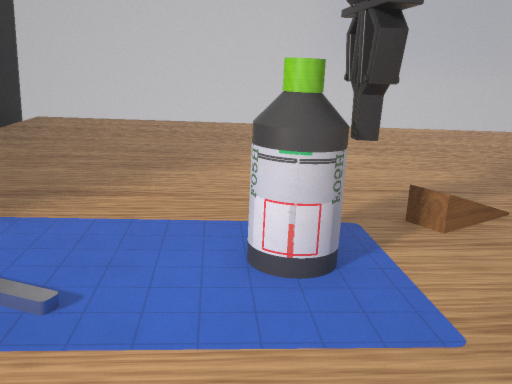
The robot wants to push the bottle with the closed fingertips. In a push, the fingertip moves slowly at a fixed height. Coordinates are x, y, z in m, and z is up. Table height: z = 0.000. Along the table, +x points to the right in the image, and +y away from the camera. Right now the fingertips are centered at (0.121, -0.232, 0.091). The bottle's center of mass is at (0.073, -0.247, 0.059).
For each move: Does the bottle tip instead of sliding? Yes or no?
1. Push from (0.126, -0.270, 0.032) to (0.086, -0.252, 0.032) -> No
